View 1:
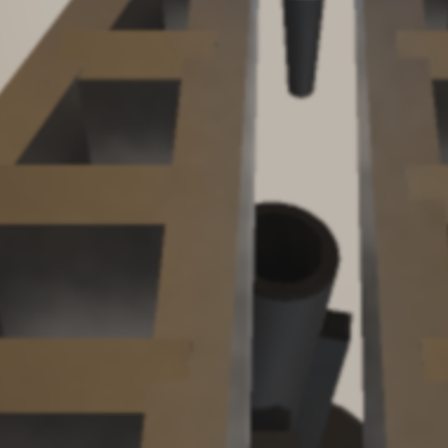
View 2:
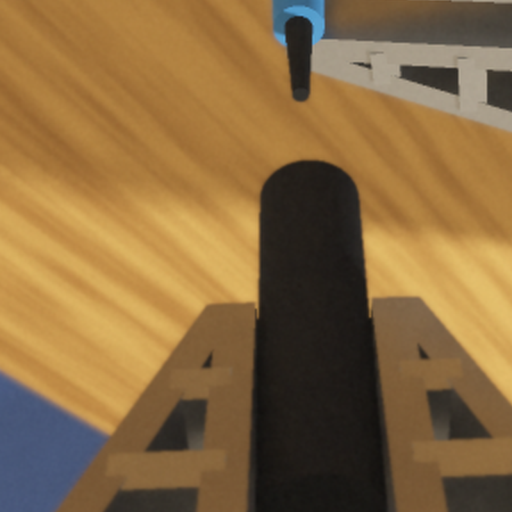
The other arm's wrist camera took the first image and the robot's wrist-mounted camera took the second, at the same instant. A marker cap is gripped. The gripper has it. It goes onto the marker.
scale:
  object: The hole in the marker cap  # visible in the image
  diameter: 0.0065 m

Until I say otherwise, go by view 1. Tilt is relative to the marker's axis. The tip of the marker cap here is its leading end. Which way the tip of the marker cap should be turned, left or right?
It should be turned to the left.
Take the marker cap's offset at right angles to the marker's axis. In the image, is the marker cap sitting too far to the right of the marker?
No
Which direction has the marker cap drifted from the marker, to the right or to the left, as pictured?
It has drifted to the left.
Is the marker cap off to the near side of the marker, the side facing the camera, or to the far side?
near
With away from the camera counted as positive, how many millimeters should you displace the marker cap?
0.6 mm
